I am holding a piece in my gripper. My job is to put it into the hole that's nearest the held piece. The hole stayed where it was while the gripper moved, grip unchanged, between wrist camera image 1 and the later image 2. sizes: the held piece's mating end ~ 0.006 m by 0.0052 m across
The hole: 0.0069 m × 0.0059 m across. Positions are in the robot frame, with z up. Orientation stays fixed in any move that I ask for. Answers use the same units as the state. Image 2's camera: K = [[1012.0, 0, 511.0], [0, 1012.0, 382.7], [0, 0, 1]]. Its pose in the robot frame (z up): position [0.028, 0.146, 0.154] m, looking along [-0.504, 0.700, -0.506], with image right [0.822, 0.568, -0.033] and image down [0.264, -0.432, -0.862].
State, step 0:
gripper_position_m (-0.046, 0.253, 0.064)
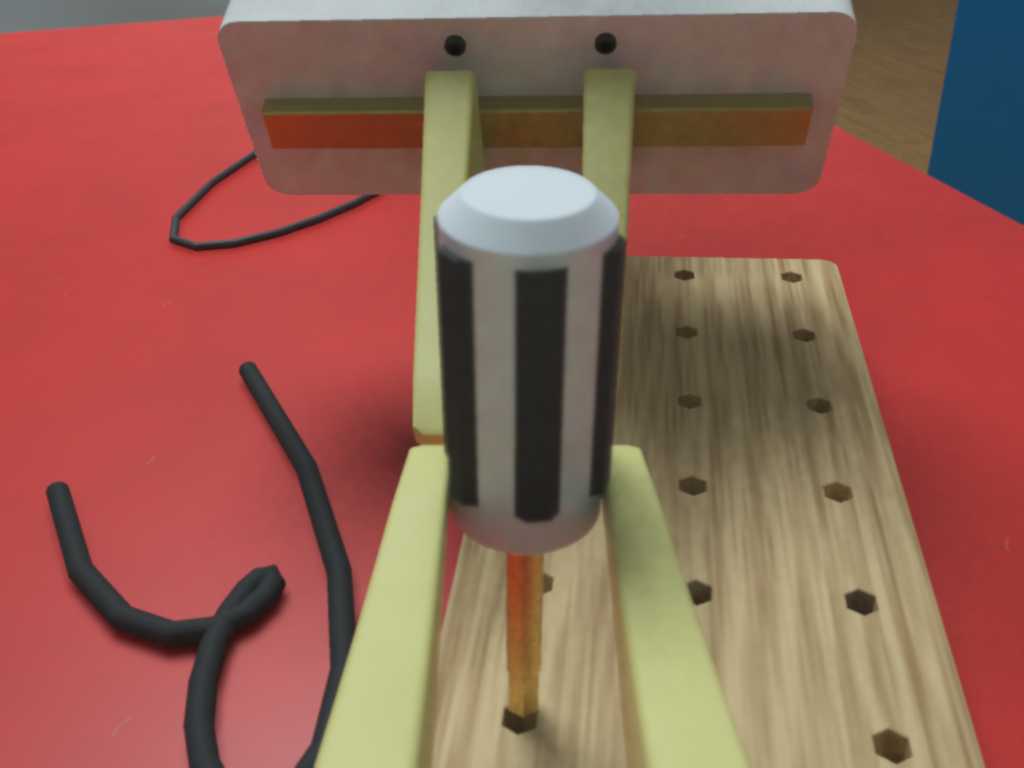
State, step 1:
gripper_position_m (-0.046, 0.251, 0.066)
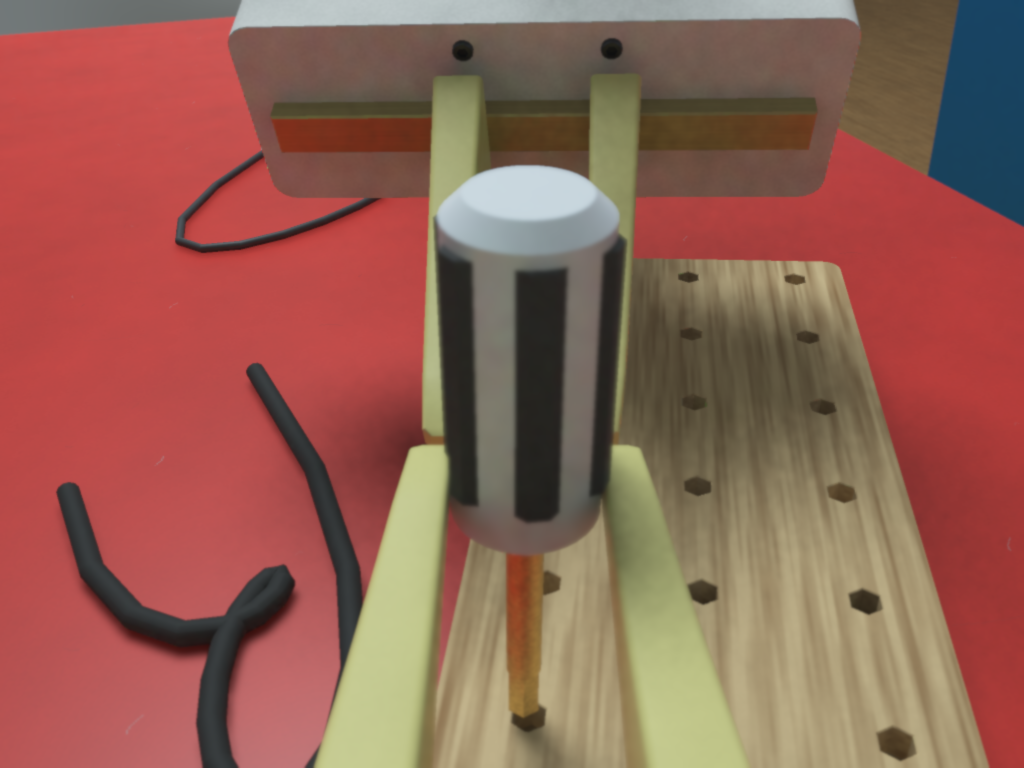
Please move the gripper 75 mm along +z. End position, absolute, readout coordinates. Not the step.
(-0.046, 0.251, 0.141)
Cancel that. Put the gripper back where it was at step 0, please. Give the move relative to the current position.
(0.000, 0.002, -0.002)
